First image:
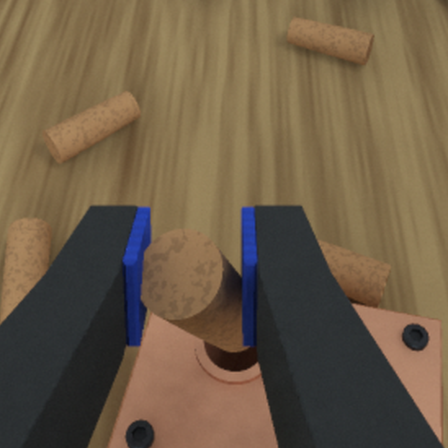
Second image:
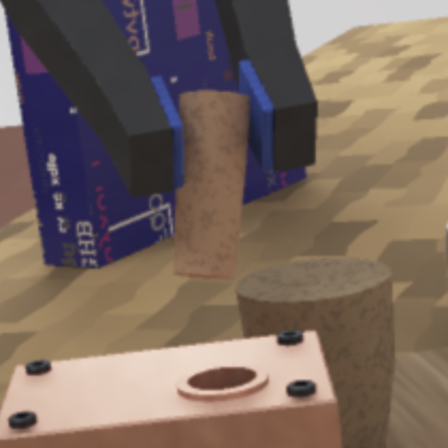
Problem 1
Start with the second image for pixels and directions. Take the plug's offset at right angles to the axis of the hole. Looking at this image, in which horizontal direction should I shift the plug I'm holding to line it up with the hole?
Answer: To the right.

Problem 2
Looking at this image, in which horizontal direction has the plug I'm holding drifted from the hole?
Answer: To the left.

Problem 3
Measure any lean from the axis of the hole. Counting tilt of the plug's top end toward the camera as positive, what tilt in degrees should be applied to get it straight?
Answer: 18°

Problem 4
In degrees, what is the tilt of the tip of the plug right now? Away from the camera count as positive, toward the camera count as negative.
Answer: -18°

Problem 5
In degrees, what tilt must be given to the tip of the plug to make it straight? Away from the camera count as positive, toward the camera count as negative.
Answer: +18°

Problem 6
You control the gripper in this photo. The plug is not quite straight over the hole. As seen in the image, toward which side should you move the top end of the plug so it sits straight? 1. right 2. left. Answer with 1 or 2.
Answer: 2

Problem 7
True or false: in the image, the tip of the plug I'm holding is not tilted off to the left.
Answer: False

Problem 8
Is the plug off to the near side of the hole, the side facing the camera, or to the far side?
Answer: far

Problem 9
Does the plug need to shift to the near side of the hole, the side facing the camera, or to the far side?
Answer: near
